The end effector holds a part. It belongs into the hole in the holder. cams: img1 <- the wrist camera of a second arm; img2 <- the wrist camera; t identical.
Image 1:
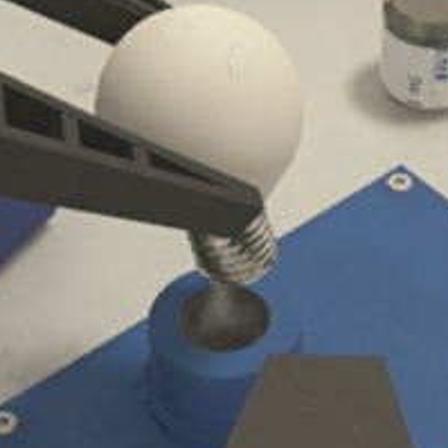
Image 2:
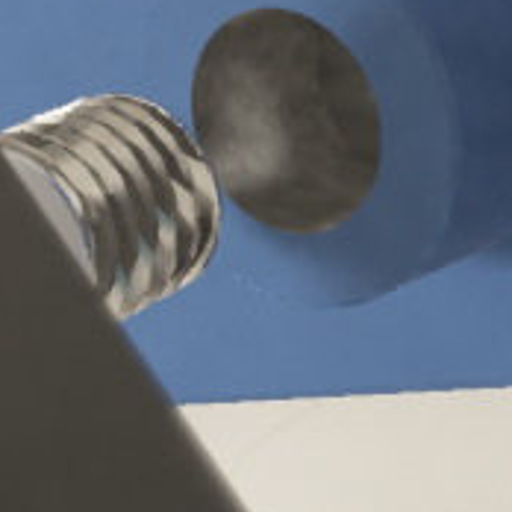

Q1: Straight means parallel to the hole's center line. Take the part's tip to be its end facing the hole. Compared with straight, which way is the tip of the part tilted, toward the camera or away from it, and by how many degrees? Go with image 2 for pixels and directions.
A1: Away from the camera, 6°
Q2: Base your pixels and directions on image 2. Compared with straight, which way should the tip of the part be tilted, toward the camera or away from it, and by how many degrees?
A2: Toward the camera, 6°
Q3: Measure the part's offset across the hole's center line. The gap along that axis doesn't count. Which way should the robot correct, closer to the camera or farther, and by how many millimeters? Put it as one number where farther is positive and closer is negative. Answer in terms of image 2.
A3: -4.6 mm
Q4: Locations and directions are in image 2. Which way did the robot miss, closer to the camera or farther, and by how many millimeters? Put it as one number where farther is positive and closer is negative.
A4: +4.6 mm
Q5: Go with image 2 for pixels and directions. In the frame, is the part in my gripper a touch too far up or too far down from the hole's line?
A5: down
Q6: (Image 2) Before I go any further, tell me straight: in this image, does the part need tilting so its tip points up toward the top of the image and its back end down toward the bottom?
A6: No
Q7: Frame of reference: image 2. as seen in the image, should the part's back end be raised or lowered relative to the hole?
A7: it should be raised.
